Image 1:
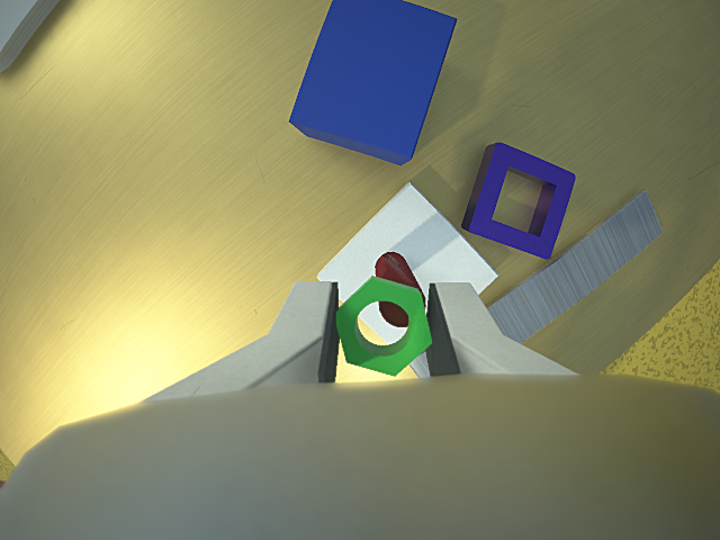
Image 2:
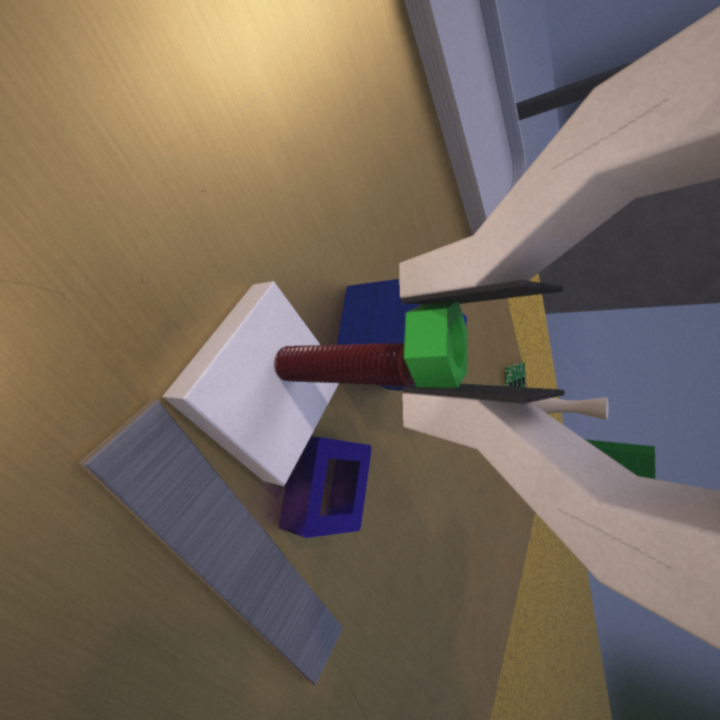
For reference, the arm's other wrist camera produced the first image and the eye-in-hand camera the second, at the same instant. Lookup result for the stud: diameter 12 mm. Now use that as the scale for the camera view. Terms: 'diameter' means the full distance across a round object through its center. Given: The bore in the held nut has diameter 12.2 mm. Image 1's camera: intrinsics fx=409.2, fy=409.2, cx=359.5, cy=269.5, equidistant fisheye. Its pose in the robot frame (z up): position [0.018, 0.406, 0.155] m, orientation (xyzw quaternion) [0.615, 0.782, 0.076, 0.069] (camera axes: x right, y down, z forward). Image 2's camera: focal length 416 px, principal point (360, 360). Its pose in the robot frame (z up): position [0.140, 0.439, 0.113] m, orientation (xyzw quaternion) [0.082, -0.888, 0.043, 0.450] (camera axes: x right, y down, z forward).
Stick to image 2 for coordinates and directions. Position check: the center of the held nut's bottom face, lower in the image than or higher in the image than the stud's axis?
Higher

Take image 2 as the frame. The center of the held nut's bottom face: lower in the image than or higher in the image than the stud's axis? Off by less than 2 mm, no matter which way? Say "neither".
Higher

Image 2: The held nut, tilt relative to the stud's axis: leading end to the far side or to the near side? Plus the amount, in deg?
Near side, 8.4°

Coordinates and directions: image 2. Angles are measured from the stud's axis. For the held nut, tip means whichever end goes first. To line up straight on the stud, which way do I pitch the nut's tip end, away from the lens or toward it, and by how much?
Away from the lens, 8.4°

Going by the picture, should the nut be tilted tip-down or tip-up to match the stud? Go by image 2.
tip-up

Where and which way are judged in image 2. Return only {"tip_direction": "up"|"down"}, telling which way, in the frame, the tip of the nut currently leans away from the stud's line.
{"tip_direction": "down"}

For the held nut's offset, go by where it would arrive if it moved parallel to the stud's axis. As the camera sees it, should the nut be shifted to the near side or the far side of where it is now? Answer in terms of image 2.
the far side

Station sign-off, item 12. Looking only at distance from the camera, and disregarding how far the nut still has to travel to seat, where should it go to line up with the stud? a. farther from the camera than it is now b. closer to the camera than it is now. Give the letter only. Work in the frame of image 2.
a
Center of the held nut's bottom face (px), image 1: (383, 320)
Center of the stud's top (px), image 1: (402, 306)
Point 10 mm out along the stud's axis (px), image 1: (406, 319)
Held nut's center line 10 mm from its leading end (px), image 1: (383, 328)
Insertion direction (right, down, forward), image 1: [0.01, -0.20, 0.98]
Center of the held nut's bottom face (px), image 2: (418, 345)
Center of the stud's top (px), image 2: (412, 364)
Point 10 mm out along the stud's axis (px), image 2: (447, 364)
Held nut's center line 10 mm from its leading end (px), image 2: (457, 343)
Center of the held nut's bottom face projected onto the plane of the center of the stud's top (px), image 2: (406, 345)
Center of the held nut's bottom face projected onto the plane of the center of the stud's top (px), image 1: (382, 316)

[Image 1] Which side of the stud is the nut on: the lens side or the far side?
the far side

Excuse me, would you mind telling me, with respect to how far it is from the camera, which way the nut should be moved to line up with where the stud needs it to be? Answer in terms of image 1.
Nearer the camera
